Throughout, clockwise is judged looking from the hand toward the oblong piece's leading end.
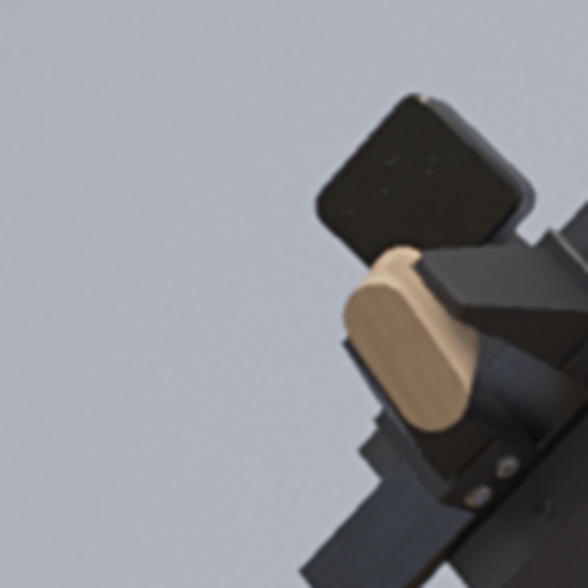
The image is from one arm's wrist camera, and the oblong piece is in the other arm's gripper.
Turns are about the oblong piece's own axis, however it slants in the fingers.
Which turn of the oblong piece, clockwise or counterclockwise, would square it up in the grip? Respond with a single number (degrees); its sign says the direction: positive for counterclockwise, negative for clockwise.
-13.9
